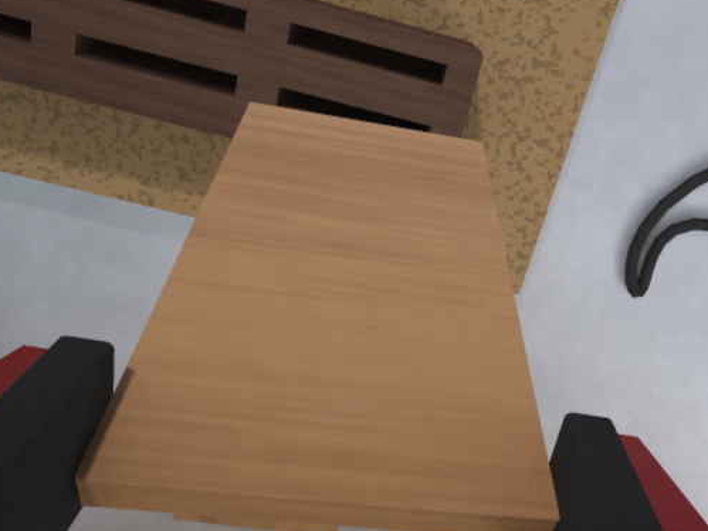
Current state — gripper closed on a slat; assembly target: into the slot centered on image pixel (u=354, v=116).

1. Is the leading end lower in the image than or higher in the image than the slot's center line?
higher
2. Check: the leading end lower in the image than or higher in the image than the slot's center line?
higher
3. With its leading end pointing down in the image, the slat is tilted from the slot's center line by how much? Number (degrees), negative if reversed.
-16
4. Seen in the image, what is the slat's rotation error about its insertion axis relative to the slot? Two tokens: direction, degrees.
anticlockwise 3
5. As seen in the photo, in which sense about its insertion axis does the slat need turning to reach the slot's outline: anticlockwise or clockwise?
clockwise
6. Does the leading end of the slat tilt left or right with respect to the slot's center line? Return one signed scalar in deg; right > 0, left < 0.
-2
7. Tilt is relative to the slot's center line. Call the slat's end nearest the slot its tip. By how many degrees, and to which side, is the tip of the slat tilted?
2° to the left
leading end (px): [367, 132]
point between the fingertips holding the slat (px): [338, 436]
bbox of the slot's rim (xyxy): [275, 86, 431, 145]
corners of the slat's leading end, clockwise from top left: [250, 101], [482, 141], [477, 160], [249, 122]
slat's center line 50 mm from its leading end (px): [352, 281]
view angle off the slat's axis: 27°
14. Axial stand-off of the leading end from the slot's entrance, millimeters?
Unclear when looking along the axis: probably 67 to 90 mm. A look from the side would settle it.
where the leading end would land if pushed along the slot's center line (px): [388, 87]
